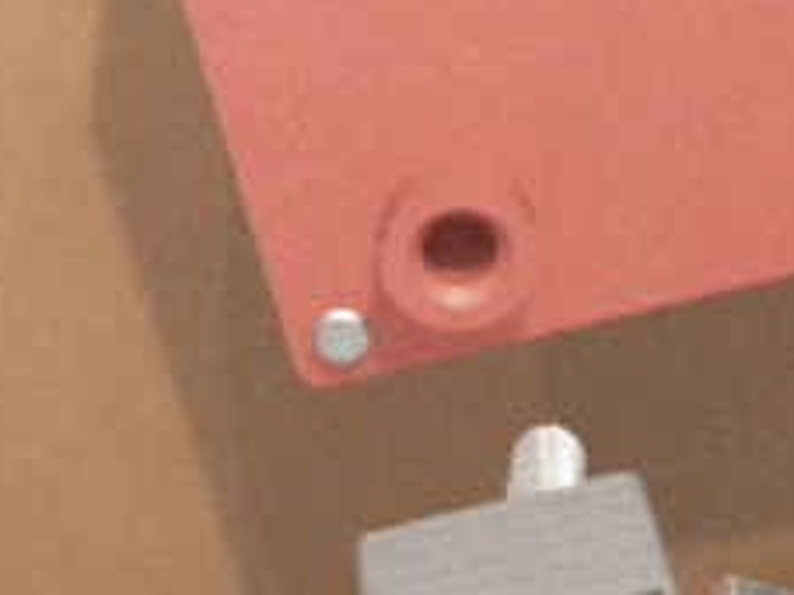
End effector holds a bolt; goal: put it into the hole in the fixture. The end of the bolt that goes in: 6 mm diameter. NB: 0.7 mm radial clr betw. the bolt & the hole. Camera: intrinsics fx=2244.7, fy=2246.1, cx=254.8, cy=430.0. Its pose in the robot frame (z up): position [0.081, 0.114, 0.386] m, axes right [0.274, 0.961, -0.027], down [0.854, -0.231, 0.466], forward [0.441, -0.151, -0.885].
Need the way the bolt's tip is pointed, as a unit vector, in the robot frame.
[0.06, 0.12, -0.99]
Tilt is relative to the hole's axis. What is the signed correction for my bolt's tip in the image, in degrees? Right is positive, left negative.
-7.0°
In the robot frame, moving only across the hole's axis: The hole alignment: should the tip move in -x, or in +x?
-x
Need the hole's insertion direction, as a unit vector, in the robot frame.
[0.00, 0.00, -1.00]
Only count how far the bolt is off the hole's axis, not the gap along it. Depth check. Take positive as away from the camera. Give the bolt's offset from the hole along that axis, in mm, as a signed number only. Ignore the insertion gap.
+2.6
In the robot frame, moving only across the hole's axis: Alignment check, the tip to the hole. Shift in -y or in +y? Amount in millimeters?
4.7 mm -y
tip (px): [548, 457]
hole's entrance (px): [460, 258]
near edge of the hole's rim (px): [454, 222]
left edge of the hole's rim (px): [422, 264]
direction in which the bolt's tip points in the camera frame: [0.15, -0.44, 0.88]
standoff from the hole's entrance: 37.2 mm
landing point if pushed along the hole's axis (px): [514, 274]
